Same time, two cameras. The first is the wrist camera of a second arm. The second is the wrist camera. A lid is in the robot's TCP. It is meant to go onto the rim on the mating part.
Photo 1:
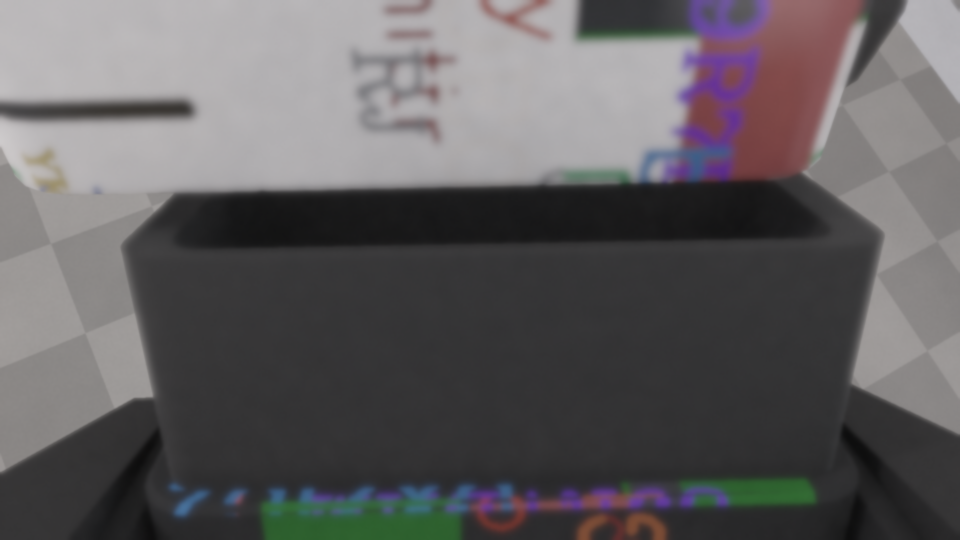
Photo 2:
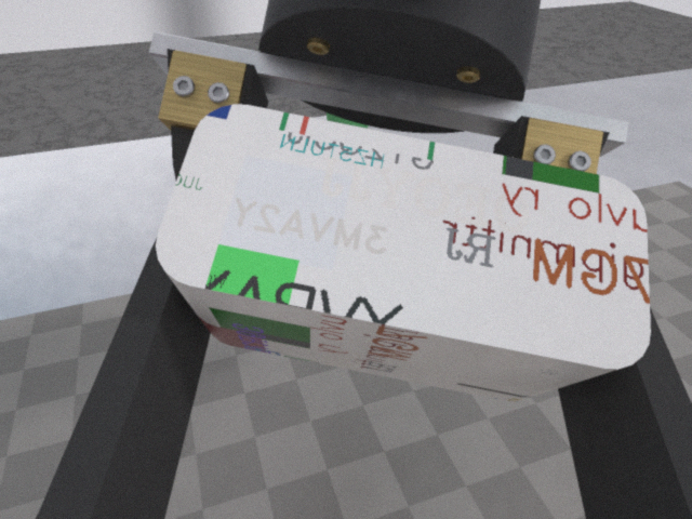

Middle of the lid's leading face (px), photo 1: (423, 98)
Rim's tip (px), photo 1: (498, 201)
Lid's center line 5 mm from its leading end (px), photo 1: (419, 39)
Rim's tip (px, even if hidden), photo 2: (352, 273)
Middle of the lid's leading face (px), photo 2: (380, 302)
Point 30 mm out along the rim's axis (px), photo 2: (355, 256)
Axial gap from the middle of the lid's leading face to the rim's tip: 7.2 mm
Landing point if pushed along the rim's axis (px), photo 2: (377, 303)
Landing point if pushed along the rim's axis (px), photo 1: (426, 183)

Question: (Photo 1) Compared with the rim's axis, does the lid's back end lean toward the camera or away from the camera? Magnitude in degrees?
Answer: Toward, 17 degrees

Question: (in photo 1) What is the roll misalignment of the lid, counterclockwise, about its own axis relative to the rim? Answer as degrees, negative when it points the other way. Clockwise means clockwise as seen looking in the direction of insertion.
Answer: 0

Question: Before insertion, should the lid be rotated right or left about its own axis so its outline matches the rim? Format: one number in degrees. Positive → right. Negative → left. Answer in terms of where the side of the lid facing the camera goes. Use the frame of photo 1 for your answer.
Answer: 0

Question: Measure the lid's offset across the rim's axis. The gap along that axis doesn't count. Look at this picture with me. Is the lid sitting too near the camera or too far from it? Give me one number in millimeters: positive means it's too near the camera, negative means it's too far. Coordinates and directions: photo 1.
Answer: -4.7 mm

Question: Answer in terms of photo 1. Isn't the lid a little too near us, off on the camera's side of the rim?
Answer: No

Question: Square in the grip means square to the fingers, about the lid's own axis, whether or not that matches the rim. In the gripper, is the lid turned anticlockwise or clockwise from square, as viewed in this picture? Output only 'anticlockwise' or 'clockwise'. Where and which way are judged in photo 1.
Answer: clockwise

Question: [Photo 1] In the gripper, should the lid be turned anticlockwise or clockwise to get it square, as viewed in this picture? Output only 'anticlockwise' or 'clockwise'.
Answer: anticlockwise

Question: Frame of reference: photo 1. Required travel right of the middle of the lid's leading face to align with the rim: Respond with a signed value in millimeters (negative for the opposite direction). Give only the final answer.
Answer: 5.9

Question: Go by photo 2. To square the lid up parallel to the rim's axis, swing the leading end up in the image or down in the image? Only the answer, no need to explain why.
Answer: Up
